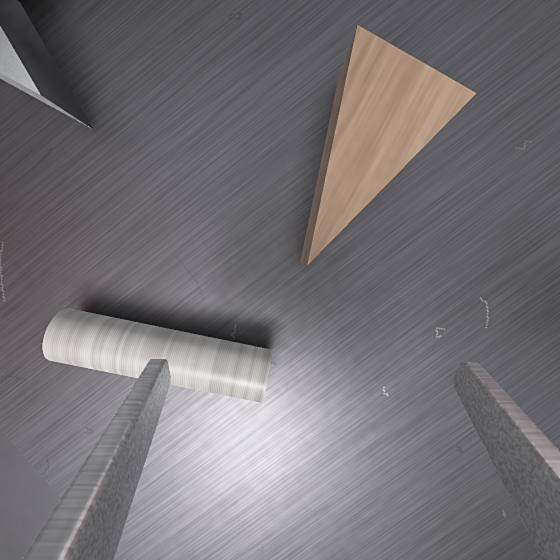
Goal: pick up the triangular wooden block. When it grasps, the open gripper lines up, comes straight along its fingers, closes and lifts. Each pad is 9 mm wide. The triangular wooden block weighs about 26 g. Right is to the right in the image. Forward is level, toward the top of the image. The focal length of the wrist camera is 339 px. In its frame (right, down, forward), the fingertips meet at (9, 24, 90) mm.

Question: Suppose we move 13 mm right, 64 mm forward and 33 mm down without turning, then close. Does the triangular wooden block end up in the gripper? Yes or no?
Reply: Yes

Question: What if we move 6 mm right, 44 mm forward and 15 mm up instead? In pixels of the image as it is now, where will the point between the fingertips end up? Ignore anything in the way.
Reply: (351, 191)

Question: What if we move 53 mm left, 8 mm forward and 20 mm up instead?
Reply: (65, 369)

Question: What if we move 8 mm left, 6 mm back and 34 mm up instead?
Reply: (285, 476)

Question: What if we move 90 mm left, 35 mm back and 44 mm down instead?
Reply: (77, 416)
